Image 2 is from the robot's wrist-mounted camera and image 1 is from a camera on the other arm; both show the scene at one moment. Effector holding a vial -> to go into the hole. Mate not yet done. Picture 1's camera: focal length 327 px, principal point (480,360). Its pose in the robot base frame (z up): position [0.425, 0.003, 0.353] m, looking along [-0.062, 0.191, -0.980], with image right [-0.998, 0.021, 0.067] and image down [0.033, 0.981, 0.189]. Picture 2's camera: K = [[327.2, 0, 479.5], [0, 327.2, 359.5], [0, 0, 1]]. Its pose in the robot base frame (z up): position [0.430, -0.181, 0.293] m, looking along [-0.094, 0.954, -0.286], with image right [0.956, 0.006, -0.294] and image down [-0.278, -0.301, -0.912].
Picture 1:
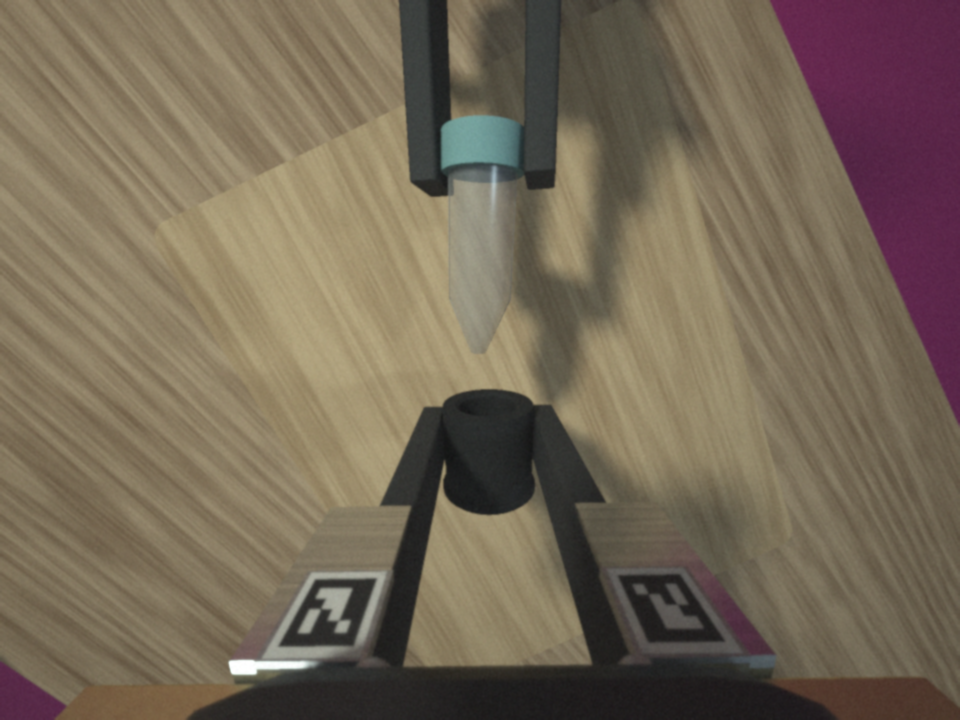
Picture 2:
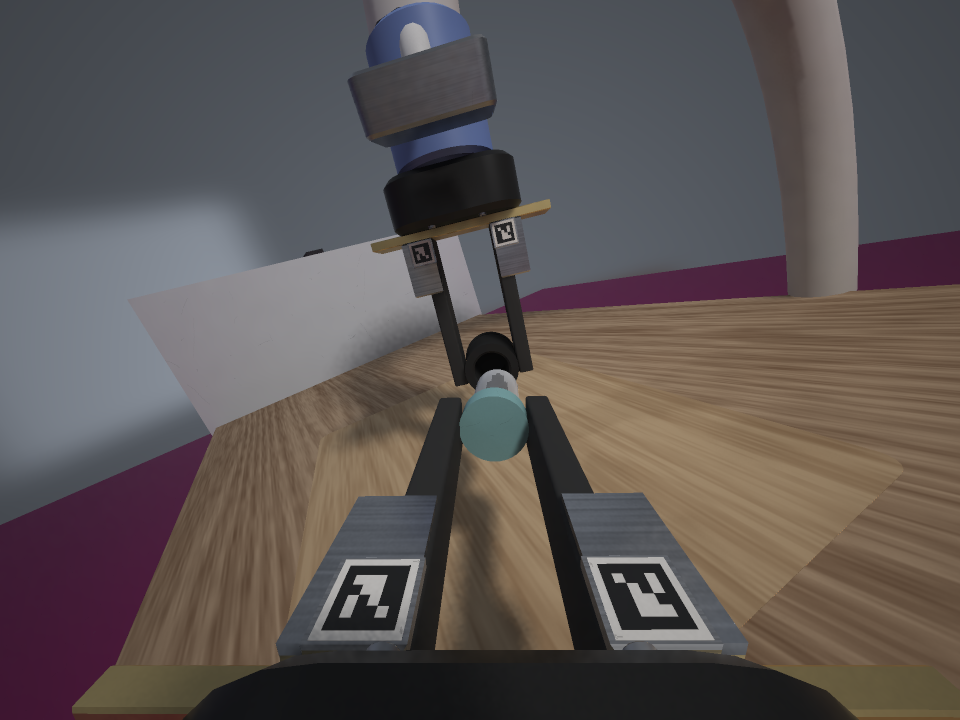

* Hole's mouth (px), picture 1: (487,403)
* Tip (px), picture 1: (478,352)
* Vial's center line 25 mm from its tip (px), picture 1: (479,293)
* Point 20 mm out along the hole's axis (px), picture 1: (487,359)
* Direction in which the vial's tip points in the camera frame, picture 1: [-0.03, 0.96, 0.30]
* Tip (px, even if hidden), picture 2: (498,379)
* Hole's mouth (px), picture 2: (491,370)
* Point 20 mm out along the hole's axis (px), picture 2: (492,378)
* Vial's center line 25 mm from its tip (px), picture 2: (497,390)
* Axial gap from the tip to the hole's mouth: 23.3 mm
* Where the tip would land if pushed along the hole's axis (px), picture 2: (496,369)
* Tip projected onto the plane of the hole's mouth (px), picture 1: (479,403)

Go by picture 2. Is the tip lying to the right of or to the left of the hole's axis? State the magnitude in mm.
3.8 mm right

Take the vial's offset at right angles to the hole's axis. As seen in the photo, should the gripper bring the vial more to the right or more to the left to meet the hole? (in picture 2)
It should bring it more to the left.

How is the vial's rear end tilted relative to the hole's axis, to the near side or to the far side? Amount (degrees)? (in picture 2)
3.4 degrees to the near side

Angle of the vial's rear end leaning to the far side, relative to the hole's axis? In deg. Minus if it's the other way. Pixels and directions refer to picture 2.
-3.4

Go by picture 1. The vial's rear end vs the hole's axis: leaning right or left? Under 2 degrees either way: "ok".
Right

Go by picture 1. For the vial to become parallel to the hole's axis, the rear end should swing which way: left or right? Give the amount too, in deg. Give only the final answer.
2.6 degrees left
